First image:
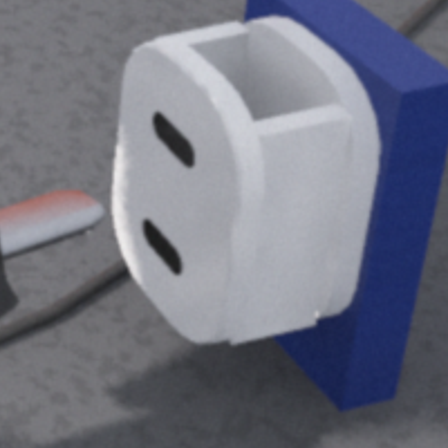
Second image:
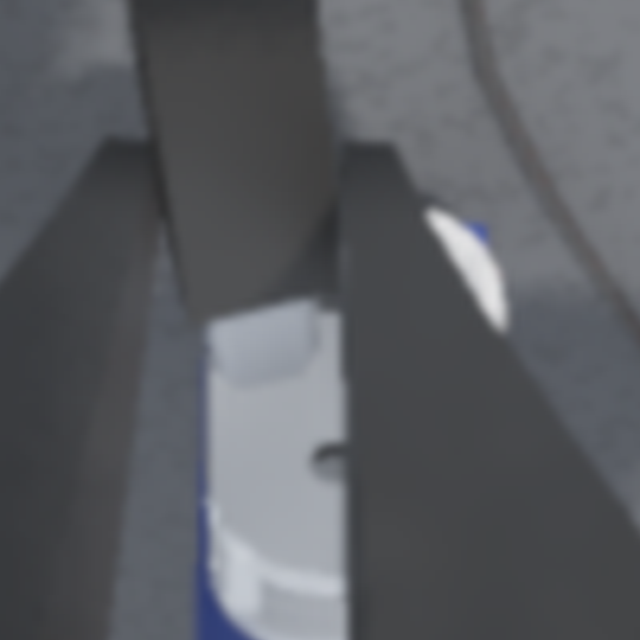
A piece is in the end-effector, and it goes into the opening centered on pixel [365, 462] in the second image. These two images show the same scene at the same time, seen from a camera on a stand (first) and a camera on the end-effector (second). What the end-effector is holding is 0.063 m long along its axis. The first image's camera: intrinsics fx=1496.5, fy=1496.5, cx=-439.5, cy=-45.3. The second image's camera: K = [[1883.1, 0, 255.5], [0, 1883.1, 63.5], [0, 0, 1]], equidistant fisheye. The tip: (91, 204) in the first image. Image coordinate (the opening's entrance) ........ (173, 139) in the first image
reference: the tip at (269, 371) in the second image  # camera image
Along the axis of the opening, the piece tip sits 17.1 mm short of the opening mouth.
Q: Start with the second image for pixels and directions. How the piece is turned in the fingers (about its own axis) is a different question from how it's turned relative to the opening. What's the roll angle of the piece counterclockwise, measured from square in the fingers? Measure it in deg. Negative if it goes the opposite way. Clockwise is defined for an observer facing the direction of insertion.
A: 15
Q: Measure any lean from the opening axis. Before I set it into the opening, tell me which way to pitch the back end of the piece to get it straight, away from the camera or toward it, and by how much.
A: Toward the camera by 3°
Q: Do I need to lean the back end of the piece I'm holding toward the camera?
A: Yes.
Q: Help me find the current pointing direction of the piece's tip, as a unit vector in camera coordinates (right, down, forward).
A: [0.08, 0.68, 0.73]
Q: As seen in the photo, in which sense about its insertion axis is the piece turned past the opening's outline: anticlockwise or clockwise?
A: anticlockwise
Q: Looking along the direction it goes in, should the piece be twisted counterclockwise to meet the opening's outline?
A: No.
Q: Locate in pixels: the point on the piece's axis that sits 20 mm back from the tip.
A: (249, 230)
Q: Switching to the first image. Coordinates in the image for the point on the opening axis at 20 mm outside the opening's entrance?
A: (37, 169)
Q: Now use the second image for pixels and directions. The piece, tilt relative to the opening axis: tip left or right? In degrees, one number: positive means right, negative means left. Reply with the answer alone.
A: 4
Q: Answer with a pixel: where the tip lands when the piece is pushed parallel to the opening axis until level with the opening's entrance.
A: (269, 461)
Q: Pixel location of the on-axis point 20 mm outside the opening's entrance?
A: (375, 355)
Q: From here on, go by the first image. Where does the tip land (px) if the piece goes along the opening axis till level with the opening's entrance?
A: (211, 178)
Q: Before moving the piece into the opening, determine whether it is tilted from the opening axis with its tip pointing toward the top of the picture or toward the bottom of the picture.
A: Up
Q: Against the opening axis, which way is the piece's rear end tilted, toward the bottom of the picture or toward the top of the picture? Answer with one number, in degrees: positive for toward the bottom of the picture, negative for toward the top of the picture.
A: 6
